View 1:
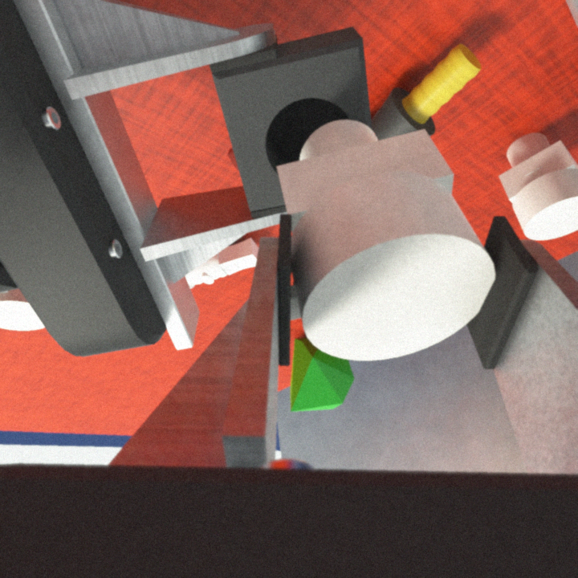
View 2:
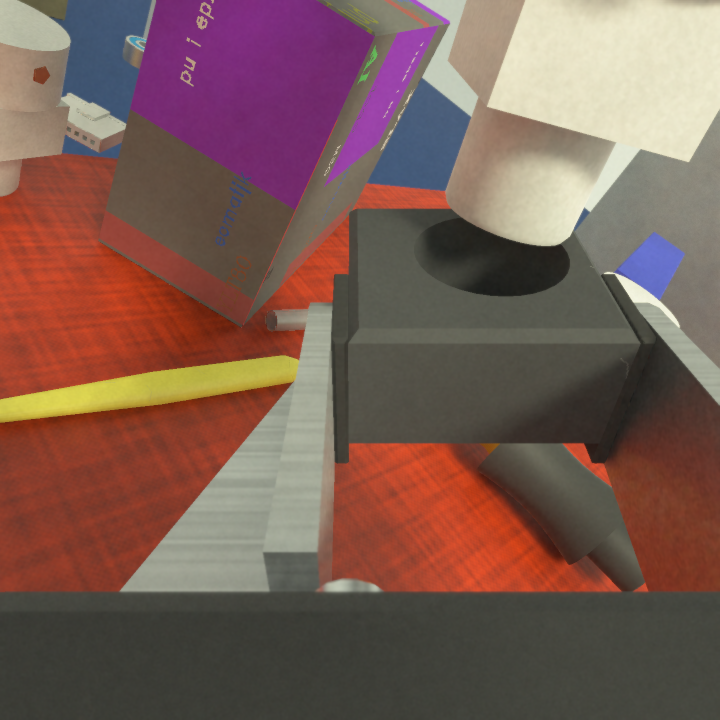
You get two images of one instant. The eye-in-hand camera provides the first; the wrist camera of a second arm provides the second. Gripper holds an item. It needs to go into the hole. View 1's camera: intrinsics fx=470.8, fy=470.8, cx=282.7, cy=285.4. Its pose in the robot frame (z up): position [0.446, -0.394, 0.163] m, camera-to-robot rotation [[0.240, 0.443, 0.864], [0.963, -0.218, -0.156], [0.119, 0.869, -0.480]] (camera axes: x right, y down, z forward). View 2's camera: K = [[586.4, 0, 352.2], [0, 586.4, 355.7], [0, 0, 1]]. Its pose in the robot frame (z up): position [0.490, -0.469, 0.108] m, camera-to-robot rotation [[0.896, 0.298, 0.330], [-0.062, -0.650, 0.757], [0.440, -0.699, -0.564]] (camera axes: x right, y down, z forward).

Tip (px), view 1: (338, 155)
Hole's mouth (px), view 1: (310, 145)
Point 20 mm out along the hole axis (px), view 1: (315, 178)
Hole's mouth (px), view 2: (490, 252)
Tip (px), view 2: (505, 216)
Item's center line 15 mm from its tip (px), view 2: (549, 111)
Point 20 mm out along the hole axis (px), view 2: (516, 105)
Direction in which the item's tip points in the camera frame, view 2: [-0.24, 0.79, 0.56]
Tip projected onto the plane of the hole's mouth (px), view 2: (502, 231)
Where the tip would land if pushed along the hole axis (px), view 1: (337, 151)
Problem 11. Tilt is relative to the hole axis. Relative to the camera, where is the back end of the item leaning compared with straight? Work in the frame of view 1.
Away from the camera
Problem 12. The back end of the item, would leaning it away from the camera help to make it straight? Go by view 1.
No
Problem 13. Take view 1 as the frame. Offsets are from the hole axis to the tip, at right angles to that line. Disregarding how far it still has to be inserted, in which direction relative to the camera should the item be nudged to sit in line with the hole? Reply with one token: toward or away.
toward
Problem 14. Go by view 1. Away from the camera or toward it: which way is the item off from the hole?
away
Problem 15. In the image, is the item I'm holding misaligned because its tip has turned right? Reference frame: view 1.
No
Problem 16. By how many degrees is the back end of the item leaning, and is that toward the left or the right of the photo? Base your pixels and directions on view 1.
5°, toward the right.
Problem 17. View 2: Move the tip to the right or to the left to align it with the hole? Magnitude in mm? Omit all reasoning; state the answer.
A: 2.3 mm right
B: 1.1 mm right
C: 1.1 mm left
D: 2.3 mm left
C
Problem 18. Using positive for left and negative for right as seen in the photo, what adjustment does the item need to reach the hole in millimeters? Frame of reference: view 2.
+1.1 mm
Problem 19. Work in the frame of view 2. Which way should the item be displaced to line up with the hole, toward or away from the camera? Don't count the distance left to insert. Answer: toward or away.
toward
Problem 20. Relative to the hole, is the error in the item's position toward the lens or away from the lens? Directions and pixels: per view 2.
Away from the lens
